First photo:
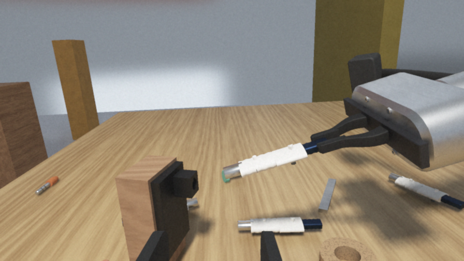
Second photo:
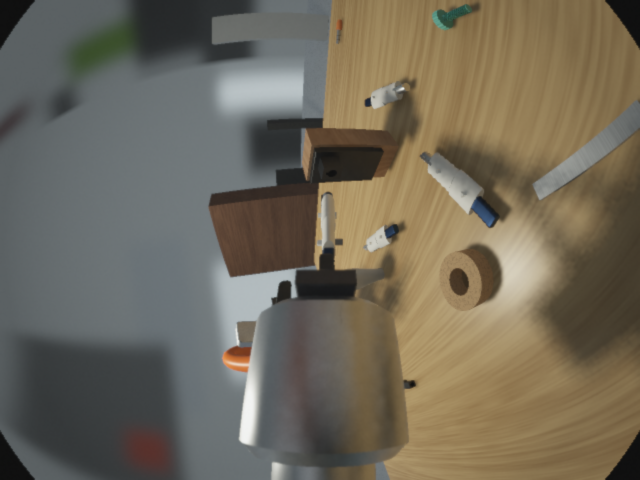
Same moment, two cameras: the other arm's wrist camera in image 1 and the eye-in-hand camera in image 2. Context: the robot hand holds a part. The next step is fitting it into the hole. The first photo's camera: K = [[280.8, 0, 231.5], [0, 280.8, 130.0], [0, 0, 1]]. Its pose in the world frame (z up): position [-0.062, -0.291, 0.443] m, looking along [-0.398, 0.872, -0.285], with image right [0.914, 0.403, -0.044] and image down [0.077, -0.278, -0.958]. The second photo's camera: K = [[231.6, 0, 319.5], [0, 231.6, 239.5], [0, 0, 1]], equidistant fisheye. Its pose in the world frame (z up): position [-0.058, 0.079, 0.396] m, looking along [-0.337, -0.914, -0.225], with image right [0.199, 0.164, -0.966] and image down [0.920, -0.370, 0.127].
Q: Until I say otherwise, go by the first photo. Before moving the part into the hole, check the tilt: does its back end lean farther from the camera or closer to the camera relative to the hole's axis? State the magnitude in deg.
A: 7° farther
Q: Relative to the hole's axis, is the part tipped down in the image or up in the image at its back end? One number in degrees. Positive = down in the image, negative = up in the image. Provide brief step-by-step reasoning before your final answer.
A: Tip at (225, 174)
50 mm back along its center line: (280, 157)
If it were straight, that would be at (283, 178)
The difference has a component of 21.9 px up in the image
At about 1.2 px/mm, that's 21.9 / 1.2 = 18.2 mm
Its back end leans asin(18.2 / 50) = 21° that way, so its tip points down in the image
So: -21
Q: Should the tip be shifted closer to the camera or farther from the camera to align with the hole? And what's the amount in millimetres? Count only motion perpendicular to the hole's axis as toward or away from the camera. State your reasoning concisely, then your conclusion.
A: The first photo: tip at (225, 174), hole at (194, 184)
The second photo: tip at (327, 195), hole at (332, 173)
Let g be the gap along the axis, d the offset away from the first photo's camera, and s the offset downward in the first photo
s ≈ -11.1 mm
In the first photo it looks 25.0 mm out along the axis: 0.93 g + 0.38 d + 0.01 s = 25.0
In the second photo it looks -10.4 mm across the axis (right is positive): 0.79 d + 0.62 s = -10.4
Solving: g = 28.8 mm, d = -4.5 mm
So: 4.5 mm farther
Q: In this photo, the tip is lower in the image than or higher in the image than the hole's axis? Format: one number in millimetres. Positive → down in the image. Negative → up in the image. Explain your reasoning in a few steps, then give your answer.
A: Tip at (225, 174), hole at (194, 184)
Gap along the axis ≈ 29.0 mm
Pushed straight in, it lands at (194, 171)
Its miss has a component of 12.5 px up in the image
Scale that way ≈ 1.13 px/mm
Offset = 12.5 / 1.13 = 11.1 mm
So: -11.1
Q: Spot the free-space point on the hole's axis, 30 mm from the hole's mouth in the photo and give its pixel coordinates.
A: (226, 187)
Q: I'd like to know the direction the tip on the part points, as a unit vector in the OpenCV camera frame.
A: [-0.95, 0.30, 0.07]
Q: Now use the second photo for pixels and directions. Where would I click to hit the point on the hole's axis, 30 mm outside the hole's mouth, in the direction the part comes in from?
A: (340, 196)
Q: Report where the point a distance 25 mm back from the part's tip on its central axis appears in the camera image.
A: (328, 212)
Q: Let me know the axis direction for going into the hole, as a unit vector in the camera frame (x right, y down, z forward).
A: [-0.22, -0.86, 0.47]
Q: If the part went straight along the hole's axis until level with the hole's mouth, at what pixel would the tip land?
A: (320, 173)
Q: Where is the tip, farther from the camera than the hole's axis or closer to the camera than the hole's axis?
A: closer
